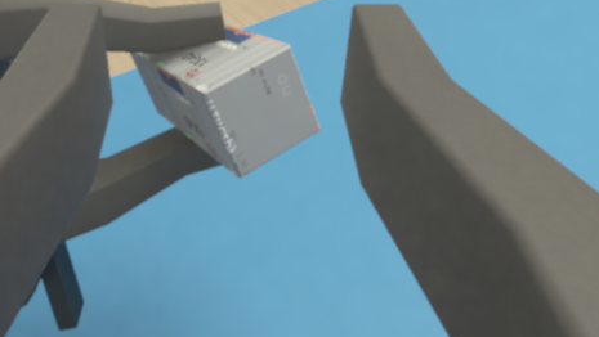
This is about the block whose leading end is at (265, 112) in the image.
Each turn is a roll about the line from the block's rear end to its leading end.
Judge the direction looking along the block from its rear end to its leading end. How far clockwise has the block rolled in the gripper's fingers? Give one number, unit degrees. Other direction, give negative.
11

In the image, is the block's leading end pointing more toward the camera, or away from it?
Toward
